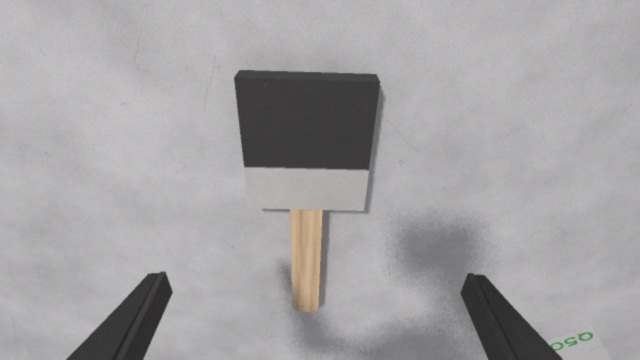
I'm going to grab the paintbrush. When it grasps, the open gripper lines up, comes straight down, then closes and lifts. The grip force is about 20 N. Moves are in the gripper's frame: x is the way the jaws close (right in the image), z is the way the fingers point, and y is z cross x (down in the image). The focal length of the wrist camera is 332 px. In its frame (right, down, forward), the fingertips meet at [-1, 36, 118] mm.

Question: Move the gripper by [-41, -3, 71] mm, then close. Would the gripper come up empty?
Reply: Yes

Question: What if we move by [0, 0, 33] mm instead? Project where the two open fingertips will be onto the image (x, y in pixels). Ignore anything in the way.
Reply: [198, 219] and [435, 221]

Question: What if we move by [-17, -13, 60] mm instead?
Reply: [174, 162] and [389, 163]

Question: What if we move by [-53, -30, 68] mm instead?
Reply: [96, 121] and [316, 123]

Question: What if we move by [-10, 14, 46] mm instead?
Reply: [192, 223] and [403, 224]

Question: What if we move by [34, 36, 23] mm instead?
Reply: [279, 293] and [499, 294]

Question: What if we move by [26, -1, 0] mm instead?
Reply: [244, 279] and [538, 280]

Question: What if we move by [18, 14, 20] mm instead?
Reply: [236, 265] and [479, 267]
